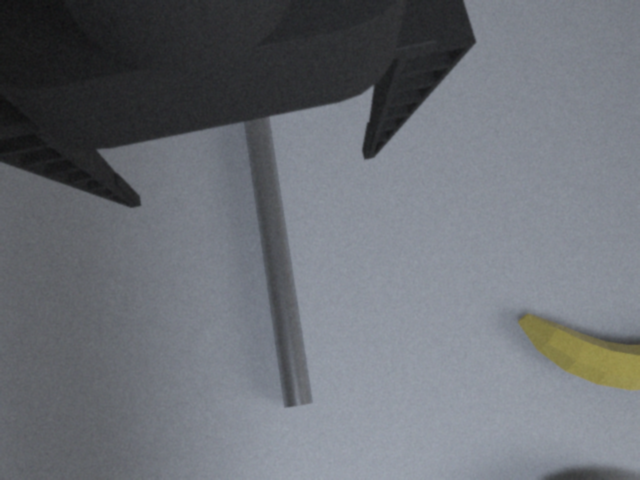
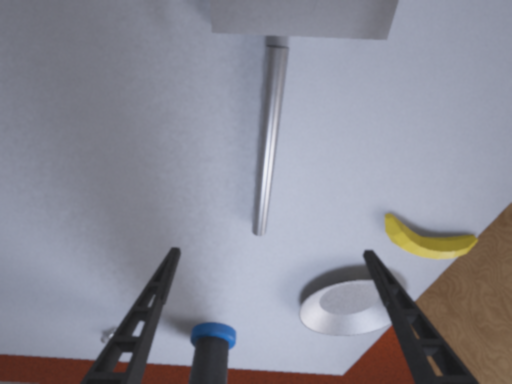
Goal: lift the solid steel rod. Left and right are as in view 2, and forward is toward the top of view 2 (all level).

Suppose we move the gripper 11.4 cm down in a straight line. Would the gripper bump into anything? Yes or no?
No
